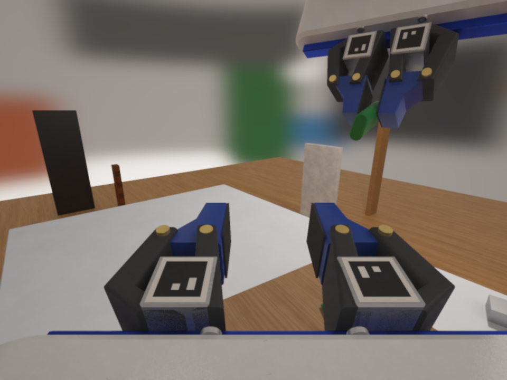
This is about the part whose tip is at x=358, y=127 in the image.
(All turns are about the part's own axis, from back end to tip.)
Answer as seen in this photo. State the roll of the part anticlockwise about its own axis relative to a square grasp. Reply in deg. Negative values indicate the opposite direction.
-18
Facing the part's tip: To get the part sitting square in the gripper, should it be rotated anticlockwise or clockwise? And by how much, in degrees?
anticlockwise, 18°
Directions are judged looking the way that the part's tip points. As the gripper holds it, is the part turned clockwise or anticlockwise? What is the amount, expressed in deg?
anticlockwise, 18°
